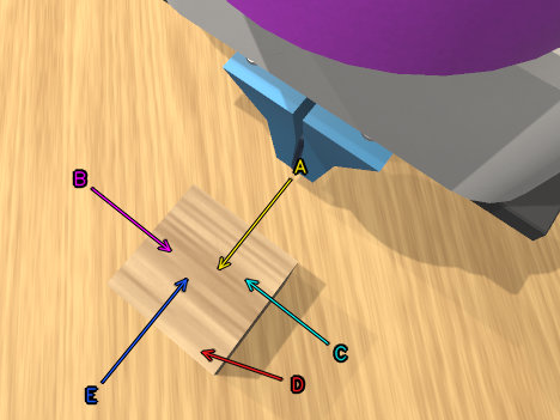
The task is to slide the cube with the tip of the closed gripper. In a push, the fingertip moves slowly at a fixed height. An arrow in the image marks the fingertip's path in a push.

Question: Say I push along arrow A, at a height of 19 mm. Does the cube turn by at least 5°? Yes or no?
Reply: No
